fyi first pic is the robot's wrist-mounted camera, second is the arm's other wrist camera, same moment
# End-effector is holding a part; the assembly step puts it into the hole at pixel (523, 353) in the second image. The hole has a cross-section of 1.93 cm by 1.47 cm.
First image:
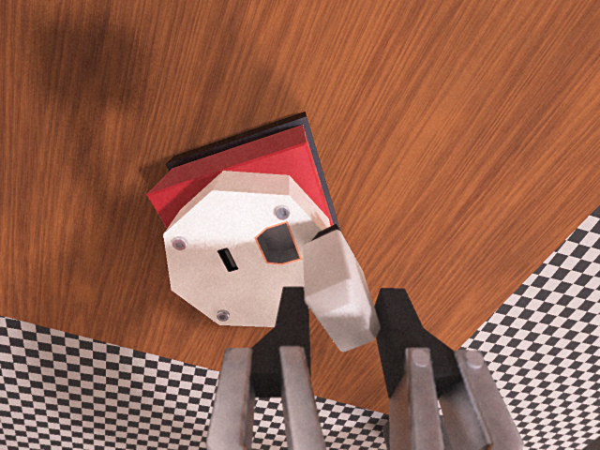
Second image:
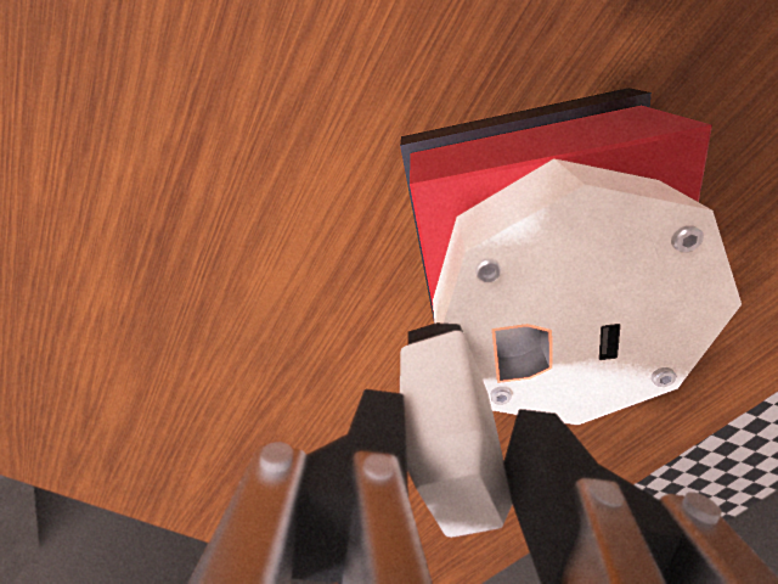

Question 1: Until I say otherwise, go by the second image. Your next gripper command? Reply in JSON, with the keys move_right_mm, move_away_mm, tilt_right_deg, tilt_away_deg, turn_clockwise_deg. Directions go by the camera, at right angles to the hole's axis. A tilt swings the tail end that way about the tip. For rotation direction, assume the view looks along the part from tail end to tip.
{"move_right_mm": 21.8, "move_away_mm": 8.8, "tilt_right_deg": -1, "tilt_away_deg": 0, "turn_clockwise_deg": 11}

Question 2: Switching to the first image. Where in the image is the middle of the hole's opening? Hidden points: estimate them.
x=277, y=245

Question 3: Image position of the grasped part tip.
x=330, y=246

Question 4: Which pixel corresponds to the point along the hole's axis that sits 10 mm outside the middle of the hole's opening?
x=276, y=258

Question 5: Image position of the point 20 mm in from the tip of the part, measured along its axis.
x=336, y=274

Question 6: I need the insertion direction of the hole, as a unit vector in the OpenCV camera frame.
[-0.03, -0.48, 0.88]

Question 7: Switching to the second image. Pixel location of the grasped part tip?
x=443, y=348

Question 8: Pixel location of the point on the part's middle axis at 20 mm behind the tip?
x=449, y=400

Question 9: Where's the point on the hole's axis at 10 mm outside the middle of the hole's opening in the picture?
x=531, y=377

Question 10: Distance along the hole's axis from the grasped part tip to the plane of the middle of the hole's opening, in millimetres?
2 mm

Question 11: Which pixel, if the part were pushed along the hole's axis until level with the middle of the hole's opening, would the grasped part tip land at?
x=442, y=344

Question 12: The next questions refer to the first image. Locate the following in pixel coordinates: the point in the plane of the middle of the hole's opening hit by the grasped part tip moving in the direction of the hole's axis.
x=330, y=244

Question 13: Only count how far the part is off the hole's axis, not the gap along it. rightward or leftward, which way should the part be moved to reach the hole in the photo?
leftward
